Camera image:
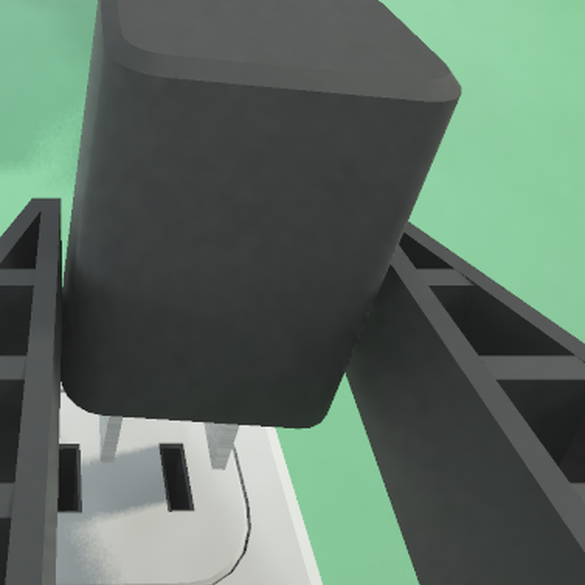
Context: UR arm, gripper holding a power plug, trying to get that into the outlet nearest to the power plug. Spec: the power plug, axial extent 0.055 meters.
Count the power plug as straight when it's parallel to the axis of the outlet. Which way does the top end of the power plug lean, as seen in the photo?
Right

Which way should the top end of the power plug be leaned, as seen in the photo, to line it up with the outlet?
Left

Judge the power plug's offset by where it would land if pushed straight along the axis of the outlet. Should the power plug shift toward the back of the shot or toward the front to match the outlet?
Toward the front

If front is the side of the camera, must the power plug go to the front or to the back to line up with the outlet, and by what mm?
To the front, 2.7 mm.

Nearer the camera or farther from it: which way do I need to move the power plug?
Nearer the camera.

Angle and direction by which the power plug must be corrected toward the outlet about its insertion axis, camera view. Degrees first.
2° counterclockwise

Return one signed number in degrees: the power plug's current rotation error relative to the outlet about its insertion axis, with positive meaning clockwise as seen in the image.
2

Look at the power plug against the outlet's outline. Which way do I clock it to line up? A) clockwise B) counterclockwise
B

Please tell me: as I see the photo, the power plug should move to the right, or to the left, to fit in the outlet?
To the left

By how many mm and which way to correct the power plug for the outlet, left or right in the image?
3.7 mm left

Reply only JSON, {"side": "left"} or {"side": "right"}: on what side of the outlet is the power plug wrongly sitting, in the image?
{"side": "right"}
